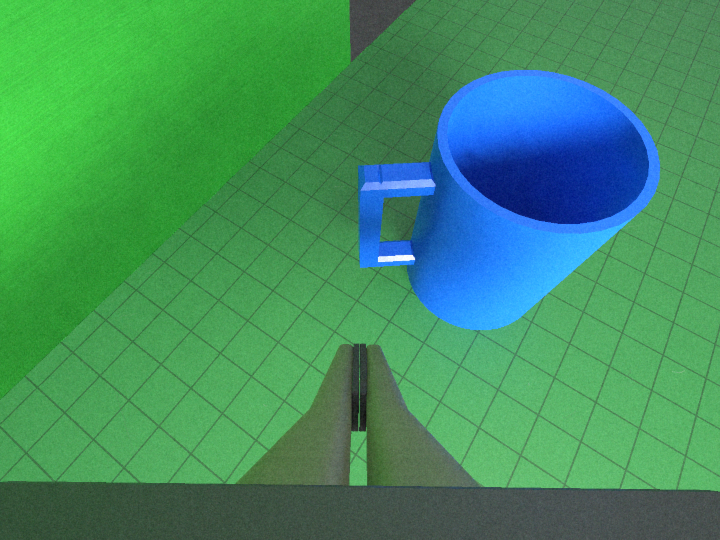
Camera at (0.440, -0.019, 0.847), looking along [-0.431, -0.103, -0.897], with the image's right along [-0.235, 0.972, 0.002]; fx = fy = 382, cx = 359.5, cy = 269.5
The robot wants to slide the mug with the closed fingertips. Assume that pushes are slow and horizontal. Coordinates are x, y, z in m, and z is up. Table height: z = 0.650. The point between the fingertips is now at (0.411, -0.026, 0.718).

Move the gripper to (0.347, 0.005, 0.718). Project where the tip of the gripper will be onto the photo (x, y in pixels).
(474, 222)

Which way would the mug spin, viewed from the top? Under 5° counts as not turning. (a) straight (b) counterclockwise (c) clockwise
a
